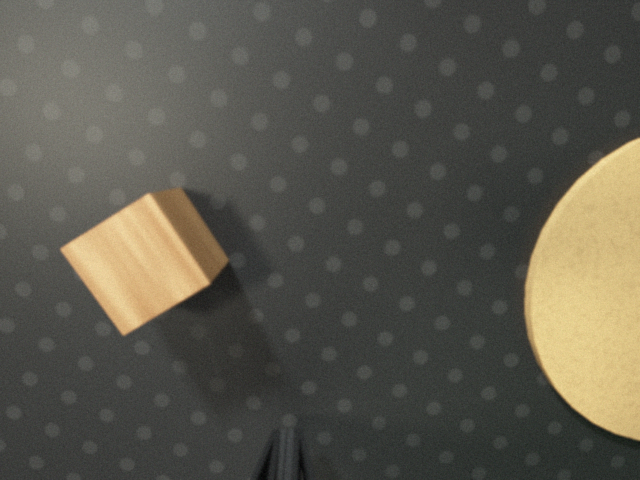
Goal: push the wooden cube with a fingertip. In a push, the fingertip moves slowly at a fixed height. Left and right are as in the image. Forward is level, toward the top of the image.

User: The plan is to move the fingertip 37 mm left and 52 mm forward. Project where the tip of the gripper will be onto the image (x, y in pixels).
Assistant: (154, 278)

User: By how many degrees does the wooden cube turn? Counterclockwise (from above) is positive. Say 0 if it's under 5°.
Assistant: -30
